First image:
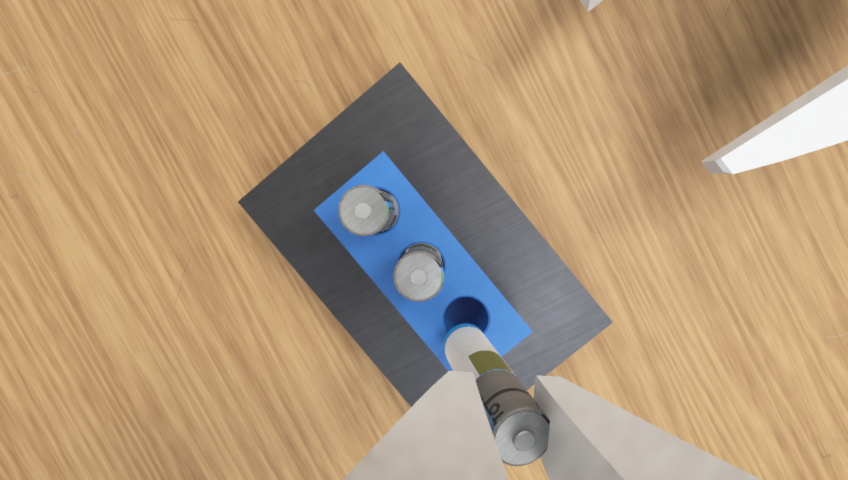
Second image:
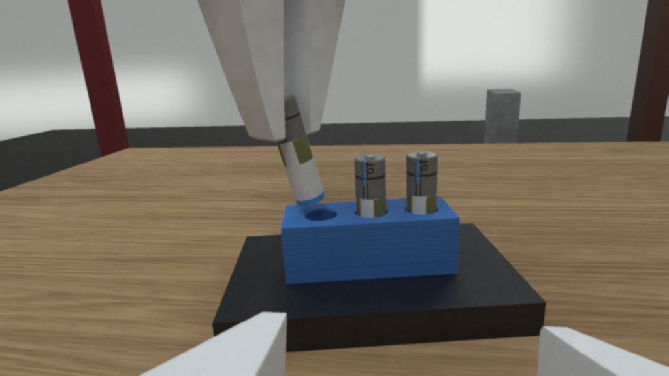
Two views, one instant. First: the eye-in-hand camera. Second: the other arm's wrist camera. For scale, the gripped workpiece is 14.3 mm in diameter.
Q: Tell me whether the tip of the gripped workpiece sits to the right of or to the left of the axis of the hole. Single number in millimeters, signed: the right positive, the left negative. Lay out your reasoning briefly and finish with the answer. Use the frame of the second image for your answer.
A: Leading end at (310, 199), hole at (320, 214)
Gap along the axis ≈ 5.8 mm
Pushed straight in, it lands at (311, 211)
Its miss has a component of 8.8 px to the left
Scale that way ≈ 2.08 px/mm
Offset = 8.8 / 2.08 = 4.2 mm
Answer: -4.2

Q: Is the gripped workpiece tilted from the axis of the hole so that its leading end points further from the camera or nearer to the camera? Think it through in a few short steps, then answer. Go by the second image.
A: If it were straight, the gripped workpiece would be seen about 71° from end-on
It's seen about 68° from end-on
Its rear end leans 71 - 68 = 3° nearer to the camera, so its leading end points further from the camera
Answer: further

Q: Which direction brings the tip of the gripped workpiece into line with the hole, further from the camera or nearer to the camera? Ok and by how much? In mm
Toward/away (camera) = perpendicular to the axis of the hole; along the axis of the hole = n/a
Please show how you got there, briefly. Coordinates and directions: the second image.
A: The second image: leading end at (310, 199), hole at (320, 214)
The first image: leading end at (463, 343), hole at (466, 319)
Let g be the gap along the axis, d the offset away from the second image's camera, and s the offset to the right in the second image
s ≈ -4.2 mm
In the second image it looks 7.3 mm out along the axis: 0.94 g + 0.35 d = 7.3
In the first image it looks -3.1 mm across the axis (right is positive): -0.91 d - 0.41 s = -3.1
Solving: g = 5.8 mm, d = 5.3 mm
Answer: nearer, 5.3 mm

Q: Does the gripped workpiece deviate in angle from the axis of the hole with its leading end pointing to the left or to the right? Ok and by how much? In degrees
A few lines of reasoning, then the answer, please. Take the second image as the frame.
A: Leading end at (310, 199)
30 mm back along its center line: (292, 141)
If it were straight, that would be at (306, 138)
The difference has a component of 14.3 px to the left
At about 2.18 px/mm, that's 14.3 / 2.18 = 6.6 mm
Its rear end leans asin(6.6 / 30) = 13° that way, so its leading end points to the right
Answer: right, 13°
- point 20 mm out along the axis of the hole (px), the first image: (471, 335)
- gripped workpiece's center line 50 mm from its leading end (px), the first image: (522, 438)
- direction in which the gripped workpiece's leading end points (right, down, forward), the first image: [-0.17, -0.18, 0.97]
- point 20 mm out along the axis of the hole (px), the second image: (318, 173)
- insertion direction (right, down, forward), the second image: [0.05, 0.95, 0.30]
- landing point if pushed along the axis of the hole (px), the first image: (462, 338)

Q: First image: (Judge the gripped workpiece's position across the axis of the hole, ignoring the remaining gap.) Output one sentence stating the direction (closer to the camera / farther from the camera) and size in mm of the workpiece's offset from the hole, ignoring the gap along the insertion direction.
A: The workpiece is 6.1 mm farther from the camera.

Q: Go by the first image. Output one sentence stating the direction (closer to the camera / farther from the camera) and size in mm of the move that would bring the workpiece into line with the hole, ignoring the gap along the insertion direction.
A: Move it 6.1 mm closer to the camera.

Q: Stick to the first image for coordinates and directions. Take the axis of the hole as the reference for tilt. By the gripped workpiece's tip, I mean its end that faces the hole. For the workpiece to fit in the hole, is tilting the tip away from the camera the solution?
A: Yes

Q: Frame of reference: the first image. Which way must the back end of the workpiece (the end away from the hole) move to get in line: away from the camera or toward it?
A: Toward it
